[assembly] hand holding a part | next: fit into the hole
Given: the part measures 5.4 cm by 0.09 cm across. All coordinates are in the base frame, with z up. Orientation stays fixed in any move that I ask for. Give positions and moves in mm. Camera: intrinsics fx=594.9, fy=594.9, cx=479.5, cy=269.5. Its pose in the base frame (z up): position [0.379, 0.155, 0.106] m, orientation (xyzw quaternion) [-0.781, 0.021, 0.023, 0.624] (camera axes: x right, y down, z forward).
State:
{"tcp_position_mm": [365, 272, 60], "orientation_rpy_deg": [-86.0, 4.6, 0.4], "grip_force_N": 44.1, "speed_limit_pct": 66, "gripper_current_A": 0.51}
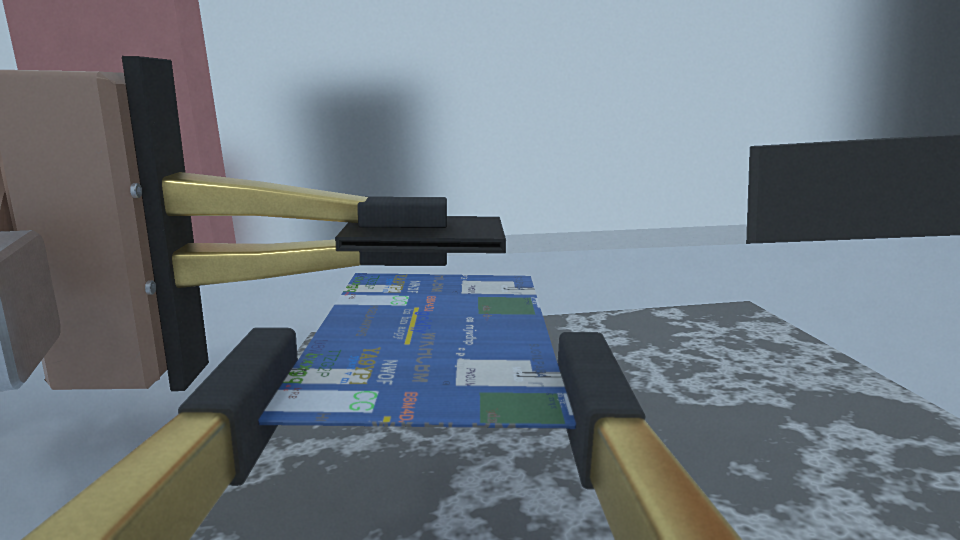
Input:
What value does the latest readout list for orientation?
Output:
[-86.0, 4.6, 0.4]

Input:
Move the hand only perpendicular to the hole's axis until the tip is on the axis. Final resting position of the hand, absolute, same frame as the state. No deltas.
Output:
[357, 272, 64]
